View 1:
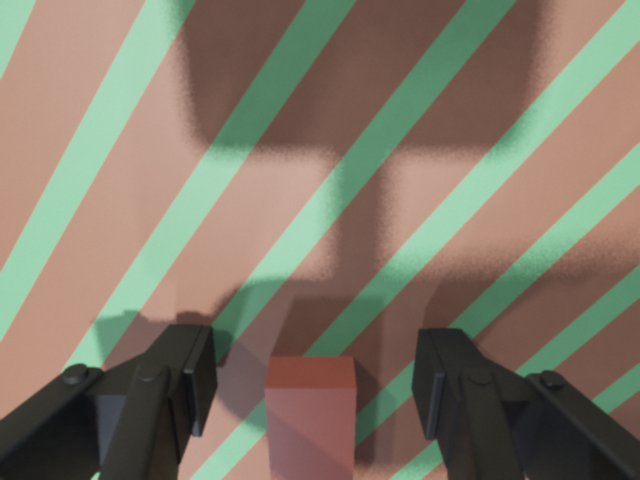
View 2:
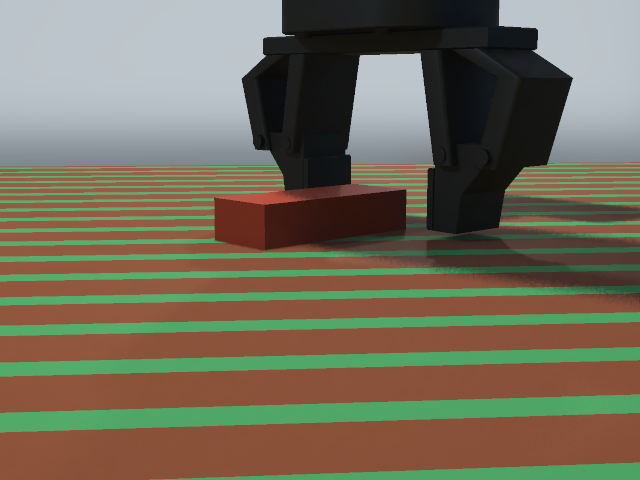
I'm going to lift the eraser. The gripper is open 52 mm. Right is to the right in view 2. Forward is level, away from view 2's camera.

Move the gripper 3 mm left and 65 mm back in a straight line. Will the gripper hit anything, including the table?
Yes
